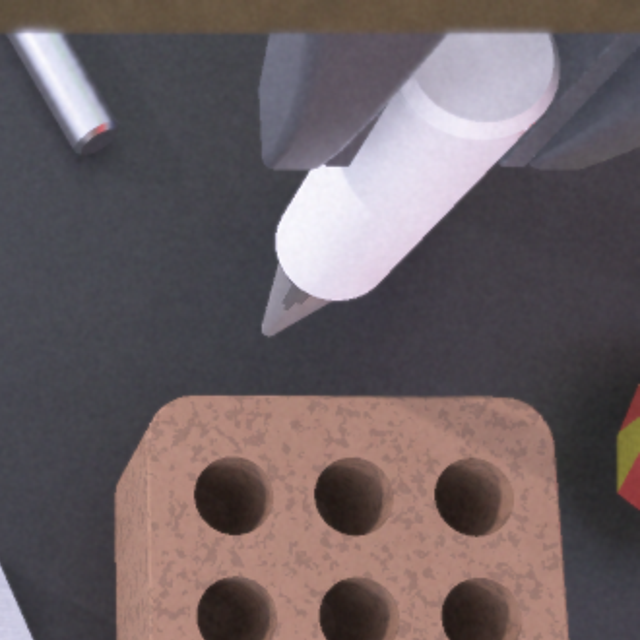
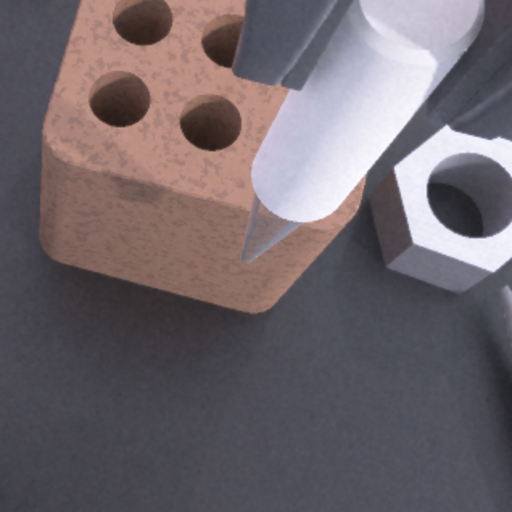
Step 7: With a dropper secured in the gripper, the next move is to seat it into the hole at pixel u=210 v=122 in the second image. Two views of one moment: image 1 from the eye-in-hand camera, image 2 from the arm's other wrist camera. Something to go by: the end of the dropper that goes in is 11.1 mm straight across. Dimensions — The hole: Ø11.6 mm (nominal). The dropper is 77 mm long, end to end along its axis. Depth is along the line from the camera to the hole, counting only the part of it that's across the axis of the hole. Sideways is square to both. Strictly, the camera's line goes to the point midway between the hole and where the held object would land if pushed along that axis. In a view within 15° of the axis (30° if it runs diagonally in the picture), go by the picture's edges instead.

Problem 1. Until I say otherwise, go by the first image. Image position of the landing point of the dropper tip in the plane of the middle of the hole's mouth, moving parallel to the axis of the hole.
(266, 332)
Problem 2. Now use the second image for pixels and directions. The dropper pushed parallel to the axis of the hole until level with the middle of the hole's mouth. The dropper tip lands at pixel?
(244, 260)
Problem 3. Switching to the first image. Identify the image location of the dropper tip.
(268, 328)
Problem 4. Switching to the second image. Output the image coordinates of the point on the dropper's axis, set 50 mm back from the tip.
(334, 124)
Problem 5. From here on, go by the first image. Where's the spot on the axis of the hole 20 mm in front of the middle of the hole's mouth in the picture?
(399, 474)
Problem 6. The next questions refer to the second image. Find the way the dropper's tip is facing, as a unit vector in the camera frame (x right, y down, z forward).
[0.00, 0.23, 0.97]
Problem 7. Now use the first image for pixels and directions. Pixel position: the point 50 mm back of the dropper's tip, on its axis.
(376, 190)
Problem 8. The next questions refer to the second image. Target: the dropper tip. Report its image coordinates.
(246, 257)
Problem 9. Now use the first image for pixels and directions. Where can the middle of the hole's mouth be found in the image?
(354, 496)
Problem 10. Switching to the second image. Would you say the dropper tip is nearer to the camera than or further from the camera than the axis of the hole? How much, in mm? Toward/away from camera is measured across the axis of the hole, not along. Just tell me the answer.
nearer, 21.6 mm
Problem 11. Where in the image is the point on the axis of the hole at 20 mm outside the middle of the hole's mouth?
(233, 65)
